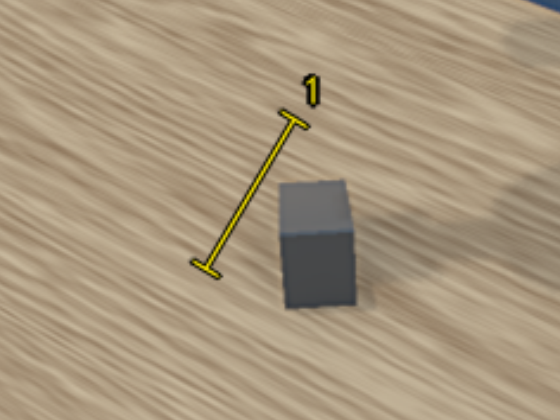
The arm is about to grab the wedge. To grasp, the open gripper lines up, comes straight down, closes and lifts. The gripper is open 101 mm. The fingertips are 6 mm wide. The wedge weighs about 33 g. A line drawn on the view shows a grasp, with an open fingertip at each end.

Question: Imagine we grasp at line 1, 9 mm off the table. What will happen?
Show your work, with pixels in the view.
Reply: Open fingertips: (205, 268) and (294, 119)
Way in: clear.
Between the pads: nothing. They close 7 mm to the side of it.
Answer: The fingers miss it, and close on air.
